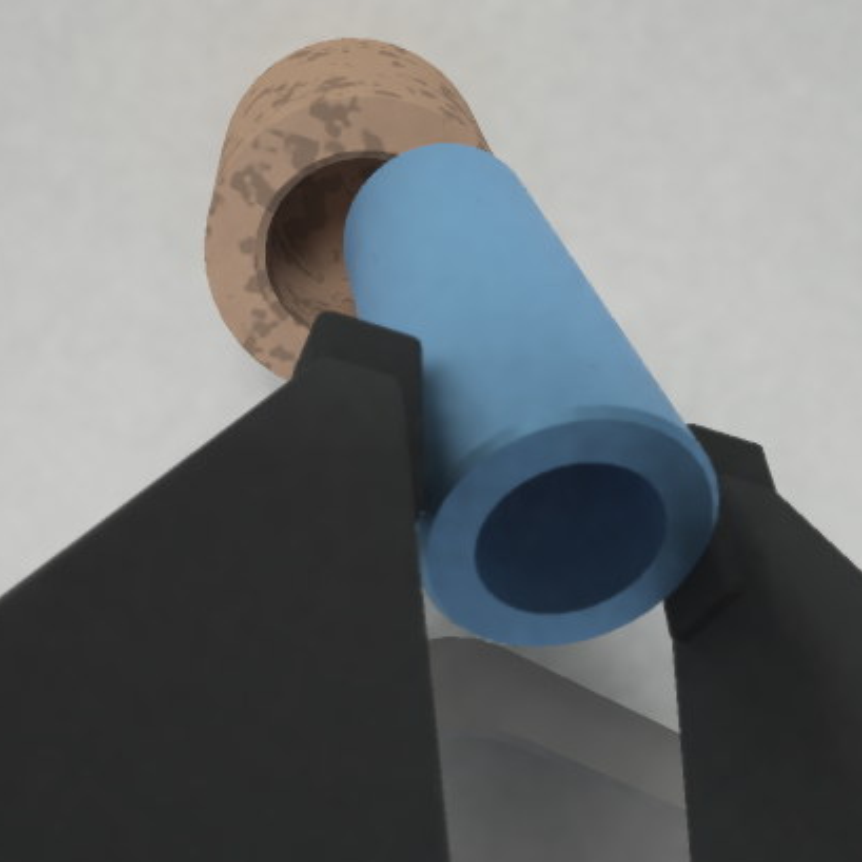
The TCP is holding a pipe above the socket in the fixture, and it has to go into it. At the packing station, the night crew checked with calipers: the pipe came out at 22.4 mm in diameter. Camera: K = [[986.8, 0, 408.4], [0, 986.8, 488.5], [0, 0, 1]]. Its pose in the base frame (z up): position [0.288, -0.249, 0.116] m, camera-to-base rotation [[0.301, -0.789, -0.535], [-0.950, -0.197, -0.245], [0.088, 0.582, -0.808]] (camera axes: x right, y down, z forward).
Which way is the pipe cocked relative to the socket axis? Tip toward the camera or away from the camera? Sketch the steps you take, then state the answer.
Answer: Tip at (440, 241)
50 mm back along its center line: (555, 507)
If it were straight, that would be at (516, 497)
The difference has a component of 18.9 px away from the camera
At about 10.56 px/mm, that's 18.9 / 10.56 = 1.8 mm
Its tail end leans asin(1.8 / 50) = 2° that way, so its tip points toward the camera
Answer: toward
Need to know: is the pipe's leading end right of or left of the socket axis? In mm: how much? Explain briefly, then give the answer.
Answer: Tip at (440, 241), socket at (365, 261)
Gap along the axis ≈ 9.2 mm
Pushed straight in, it lands at (431, 213)
Its miss has a component of 74.8 px right
Scale that way ≈ 8.07 px/mm
Offset = 74.8 / 8.07 = 9.3 mm
Answer: right, 9.3 mm
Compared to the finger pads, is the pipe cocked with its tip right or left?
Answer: left
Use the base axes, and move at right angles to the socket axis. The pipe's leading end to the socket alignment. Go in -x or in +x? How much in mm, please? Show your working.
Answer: Move right ≈ -9.3 mm, along [0.48, -0.88, 0.00]
Move away from the camera ≈ 4.3 mm, along [-0.88, -0.48, 0.00]
x: -9.3 × 0.48 + 4.3 × -0.88 = -8.2 mm
Answer: -x, 8.2 mm
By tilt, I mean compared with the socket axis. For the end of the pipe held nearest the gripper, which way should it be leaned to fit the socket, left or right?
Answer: left
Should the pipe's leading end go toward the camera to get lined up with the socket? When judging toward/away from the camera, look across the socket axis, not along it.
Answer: no
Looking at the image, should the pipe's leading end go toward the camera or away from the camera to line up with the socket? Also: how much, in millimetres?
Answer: away, 4.3 mm
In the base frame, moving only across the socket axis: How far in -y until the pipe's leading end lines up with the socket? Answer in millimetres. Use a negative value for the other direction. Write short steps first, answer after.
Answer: Move right ≈ -9.3 mm, along [0.48, -0.88, 0.00]
Move away from the camera ≈ 4.3 mm, along [-0.88, -0.48, 0.00]
y: -9.3 × -0.88 + 4.3 × -0.48 = 6.1 mm
Answer: -6.1
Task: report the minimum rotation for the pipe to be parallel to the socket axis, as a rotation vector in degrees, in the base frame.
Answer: [-4, 0, 0]
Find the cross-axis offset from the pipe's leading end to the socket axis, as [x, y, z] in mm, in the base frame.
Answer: [-8.2, 6.1, 0.0]
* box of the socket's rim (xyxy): [265, 162, 464, 349]
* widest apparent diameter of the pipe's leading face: 197 px
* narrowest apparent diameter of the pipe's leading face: 179 px
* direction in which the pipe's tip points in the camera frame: [-0.15, -0.60, 0.79]
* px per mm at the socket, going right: 8.0
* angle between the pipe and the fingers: 14°
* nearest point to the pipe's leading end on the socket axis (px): (369, 292)
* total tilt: 4°
